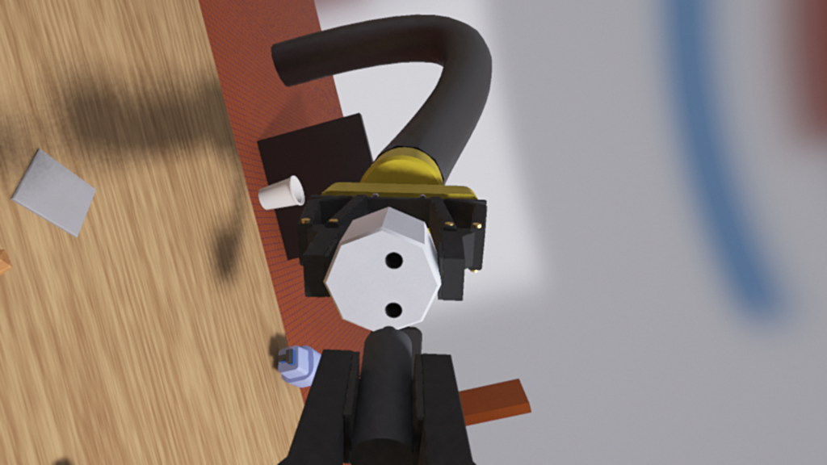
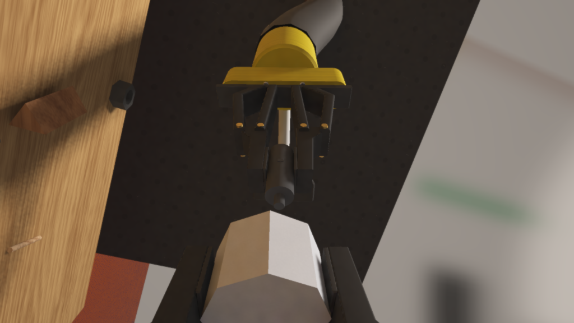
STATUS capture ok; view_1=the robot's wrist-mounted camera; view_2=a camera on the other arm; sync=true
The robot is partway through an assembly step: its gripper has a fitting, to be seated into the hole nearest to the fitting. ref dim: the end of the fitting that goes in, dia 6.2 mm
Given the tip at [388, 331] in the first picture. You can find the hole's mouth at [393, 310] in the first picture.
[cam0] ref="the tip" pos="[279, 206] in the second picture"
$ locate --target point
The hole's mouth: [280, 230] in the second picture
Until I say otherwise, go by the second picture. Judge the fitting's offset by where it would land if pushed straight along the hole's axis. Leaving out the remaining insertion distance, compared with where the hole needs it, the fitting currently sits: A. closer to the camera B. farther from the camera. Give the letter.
B
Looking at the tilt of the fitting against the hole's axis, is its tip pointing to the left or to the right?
Left
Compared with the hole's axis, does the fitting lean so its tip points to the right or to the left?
Left
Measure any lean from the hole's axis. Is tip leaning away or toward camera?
away
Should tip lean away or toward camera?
toward
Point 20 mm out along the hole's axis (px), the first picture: [390, 335]
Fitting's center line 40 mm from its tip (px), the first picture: [383, 429]
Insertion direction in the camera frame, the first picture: [0.01, -0.29, 0.96]
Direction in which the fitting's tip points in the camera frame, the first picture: [-0.03, -0.47, 0.88]
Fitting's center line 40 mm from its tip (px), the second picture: [281, 161]
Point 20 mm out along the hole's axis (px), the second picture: [279, 205]
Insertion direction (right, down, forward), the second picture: [0.05, 0.46, -0.88]
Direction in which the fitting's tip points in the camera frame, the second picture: [0.00, 0.62, -0.78]
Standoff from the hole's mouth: 24.7 mm
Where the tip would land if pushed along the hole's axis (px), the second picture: [279, 237]
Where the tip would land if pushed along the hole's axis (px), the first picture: [393, 301]
